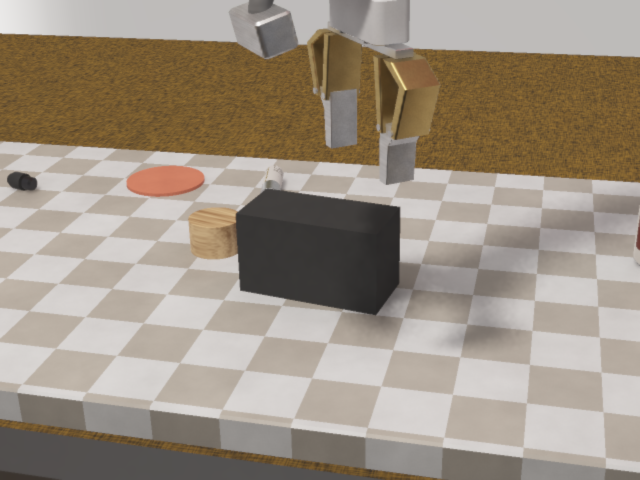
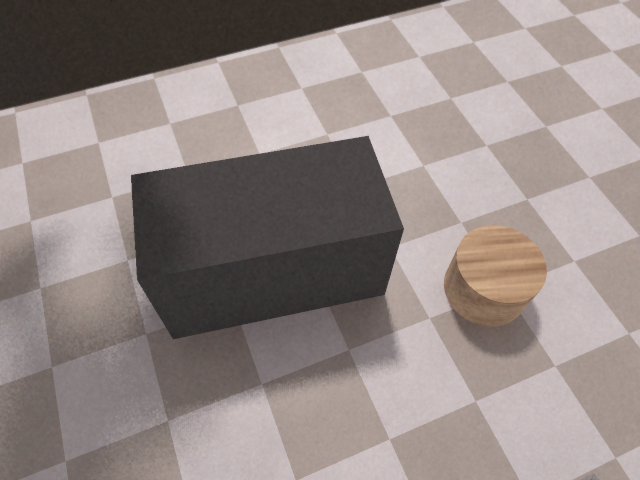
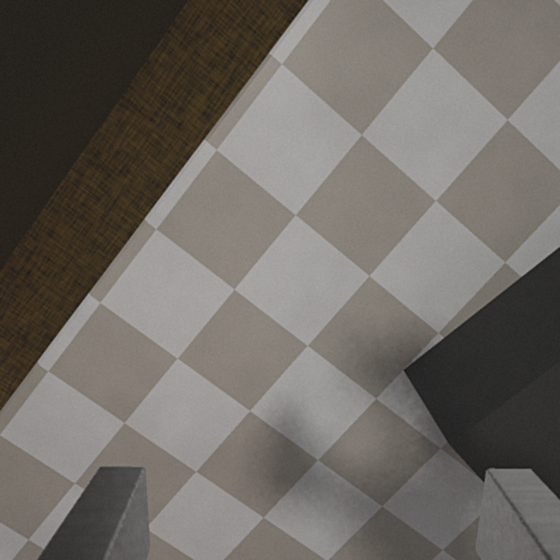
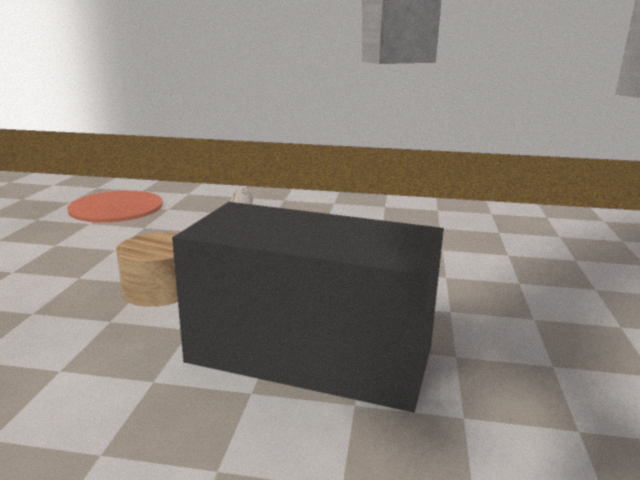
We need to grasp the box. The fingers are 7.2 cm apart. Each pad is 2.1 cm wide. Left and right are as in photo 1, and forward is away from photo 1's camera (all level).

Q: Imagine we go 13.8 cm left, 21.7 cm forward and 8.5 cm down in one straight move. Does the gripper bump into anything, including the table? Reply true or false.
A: false
